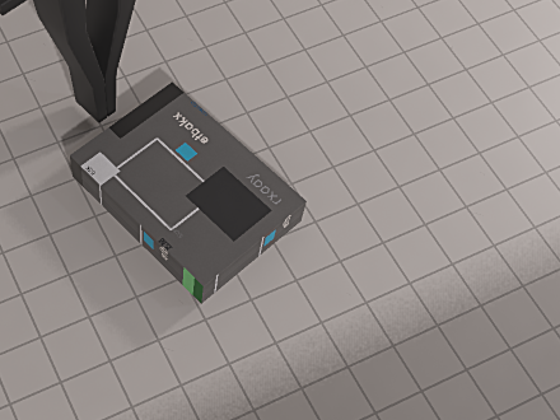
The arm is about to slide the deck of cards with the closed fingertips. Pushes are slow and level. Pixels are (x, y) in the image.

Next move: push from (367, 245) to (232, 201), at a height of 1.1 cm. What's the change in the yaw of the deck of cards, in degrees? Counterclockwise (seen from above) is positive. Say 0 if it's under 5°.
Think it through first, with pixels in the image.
In the image, it goes mostly left.
The center of mass is at (186, 188).
The push's line passes through the center of mass.
Pushing left, through the center of mass, slides it with almost no turn.
Answer: 0
